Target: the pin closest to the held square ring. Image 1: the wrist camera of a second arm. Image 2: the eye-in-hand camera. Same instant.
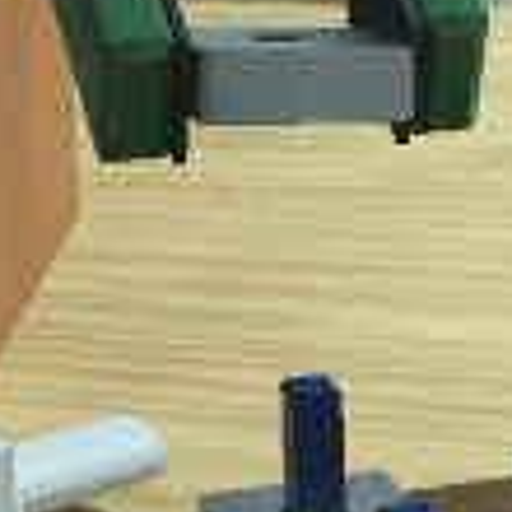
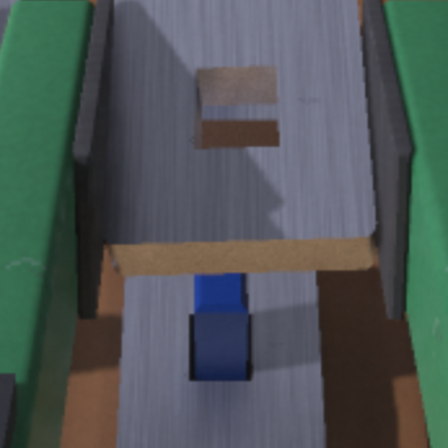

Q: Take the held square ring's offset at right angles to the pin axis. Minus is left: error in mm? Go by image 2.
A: 2.1 mm
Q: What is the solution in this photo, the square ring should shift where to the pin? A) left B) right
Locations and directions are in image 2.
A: A
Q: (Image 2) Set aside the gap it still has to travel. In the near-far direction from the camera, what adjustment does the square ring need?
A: Move it farther from the camera.
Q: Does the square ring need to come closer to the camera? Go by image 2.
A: No.
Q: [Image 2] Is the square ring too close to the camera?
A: Yes.
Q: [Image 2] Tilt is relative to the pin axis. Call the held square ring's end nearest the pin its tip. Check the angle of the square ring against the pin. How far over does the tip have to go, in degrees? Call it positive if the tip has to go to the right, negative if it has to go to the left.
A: -4°
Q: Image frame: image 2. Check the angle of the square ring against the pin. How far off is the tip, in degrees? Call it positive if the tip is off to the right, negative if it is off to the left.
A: +4°
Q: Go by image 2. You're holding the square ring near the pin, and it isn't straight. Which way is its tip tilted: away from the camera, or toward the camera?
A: away
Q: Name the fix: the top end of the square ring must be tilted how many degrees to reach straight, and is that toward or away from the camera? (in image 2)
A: 6 degrees away from the camera
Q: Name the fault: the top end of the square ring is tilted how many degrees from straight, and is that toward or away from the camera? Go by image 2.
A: 6 degrees toward the camera
